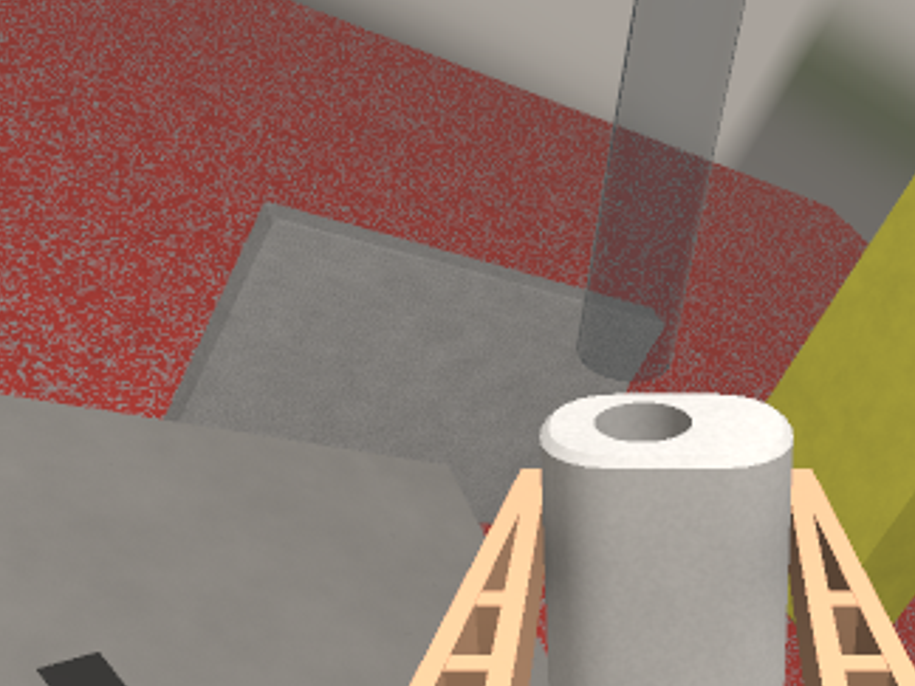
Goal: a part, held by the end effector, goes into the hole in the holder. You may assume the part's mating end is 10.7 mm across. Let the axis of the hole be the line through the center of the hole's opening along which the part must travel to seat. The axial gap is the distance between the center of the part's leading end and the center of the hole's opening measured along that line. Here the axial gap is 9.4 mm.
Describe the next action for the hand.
Tilt the part's tail end 10 degrees to the left and 7 degrees away from the viewer, pivoting on its tip. Move the part 0.0023 m to the right and 0.0045 m away from the viewer. Then slide it straight in.
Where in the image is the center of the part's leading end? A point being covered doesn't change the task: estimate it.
(622, 360)
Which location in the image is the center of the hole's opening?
(643, 421)
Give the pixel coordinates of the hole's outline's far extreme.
(642, 402)
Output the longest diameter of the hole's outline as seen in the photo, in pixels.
98
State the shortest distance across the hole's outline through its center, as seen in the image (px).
40
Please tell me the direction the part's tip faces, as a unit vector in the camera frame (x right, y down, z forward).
[-0.18, 0.88, 0.44]
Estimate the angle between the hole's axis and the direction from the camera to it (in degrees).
66
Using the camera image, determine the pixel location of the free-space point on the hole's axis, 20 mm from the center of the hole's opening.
(641, 257)
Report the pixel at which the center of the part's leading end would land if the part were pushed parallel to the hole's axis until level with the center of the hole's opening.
(623, 437)
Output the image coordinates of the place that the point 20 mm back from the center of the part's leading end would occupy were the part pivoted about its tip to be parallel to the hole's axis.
(620, 184)
